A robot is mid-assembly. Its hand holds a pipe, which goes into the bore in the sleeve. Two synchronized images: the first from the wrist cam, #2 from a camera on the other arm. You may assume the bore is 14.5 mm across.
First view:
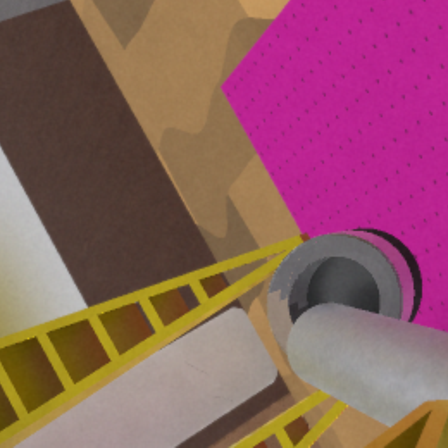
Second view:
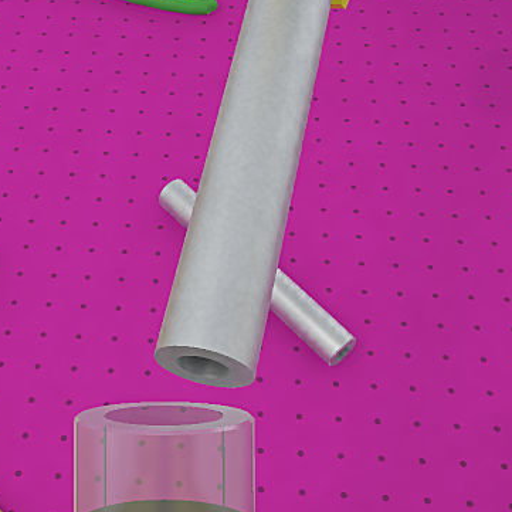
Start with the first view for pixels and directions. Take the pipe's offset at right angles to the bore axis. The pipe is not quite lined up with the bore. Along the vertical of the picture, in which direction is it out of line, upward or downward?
Downward

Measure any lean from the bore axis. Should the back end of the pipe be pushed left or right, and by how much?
Left, 28.8°

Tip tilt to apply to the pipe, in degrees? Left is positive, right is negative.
-28.8°

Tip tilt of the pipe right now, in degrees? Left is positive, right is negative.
+28.8°
